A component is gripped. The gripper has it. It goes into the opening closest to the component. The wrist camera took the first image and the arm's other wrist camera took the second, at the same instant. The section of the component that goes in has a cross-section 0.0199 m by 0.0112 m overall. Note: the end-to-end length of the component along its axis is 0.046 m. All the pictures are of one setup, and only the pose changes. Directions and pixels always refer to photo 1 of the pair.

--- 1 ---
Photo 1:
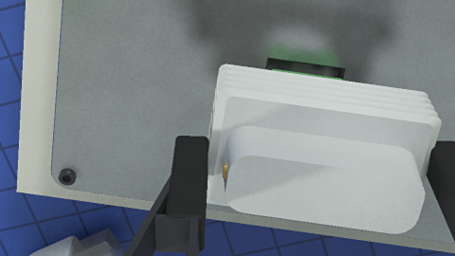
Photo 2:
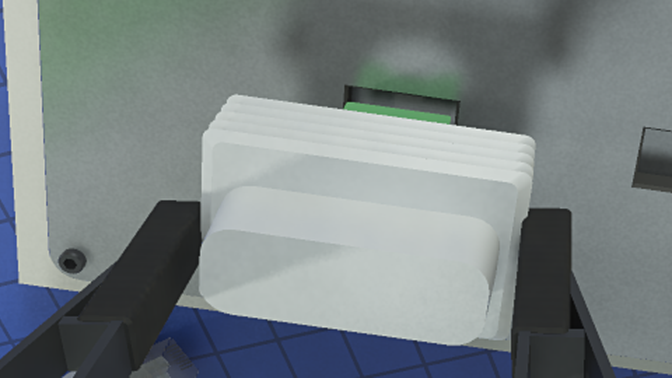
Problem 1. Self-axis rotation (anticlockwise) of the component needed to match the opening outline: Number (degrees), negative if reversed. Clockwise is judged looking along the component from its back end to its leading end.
0
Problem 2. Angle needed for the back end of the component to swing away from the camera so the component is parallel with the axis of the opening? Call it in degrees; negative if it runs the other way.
0
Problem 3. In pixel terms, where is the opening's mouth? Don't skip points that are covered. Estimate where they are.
(302, 83)
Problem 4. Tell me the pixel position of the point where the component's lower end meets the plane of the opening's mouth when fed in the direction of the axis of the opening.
(302, 84)

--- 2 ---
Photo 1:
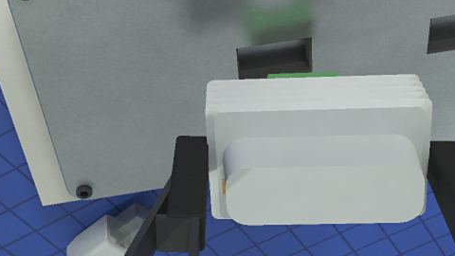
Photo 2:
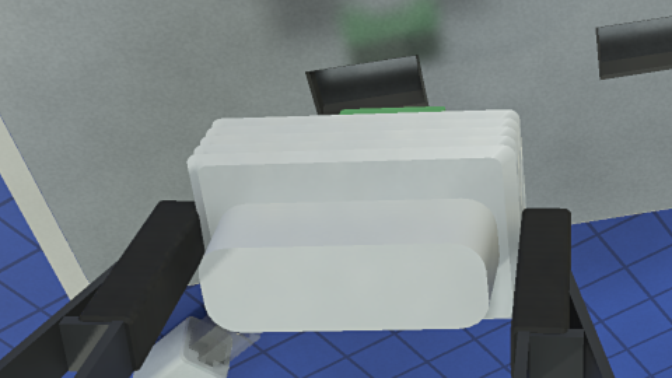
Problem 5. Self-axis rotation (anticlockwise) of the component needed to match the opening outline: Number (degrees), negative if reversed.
+3
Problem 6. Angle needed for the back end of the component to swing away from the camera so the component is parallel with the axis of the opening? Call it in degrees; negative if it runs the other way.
+15
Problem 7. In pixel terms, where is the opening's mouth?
(274, 60)
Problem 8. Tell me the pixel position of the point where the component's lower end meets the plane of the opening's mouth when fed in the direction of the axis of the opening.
(293, 61)

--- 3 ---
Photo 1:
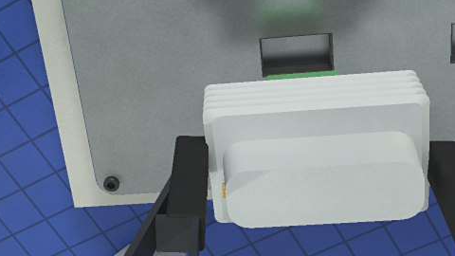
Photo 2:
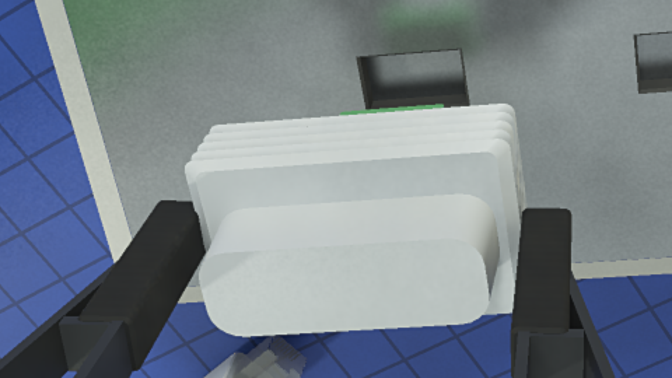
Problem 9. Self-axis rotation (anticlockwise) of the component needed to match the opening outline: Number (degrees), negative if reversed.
0
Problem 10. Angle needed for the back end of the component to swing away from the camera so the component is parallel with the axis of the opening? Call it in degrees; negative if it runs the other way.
0
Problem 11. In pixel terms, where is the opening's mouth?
(296, 55)
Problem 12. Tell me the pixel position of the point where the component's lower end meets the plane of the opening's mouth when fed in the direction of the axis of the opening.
(297, 56)
